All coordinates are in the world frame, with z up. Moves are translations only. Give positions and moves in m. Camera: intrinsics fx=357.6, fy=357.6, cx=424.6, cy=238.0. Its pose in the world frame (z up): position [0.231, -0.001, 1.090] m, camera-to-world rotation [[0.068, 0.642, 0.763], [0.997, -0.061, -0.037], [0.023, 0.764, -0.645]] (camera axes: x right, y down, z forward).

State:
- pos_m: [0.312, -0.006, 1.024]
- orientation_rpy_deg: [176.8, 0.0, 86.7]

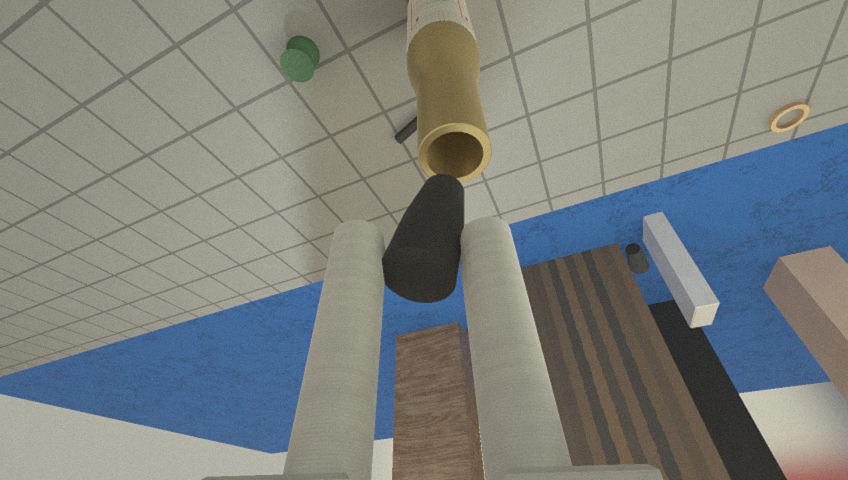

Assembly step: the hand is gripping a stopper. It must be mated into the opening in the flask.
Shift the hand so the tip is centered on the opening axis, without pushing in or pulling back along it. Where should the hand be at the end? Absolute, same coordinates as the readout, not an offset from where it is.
[0.306, -0.001, 1.024]

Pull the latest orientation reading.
[176.8, 0.0, 86.7]
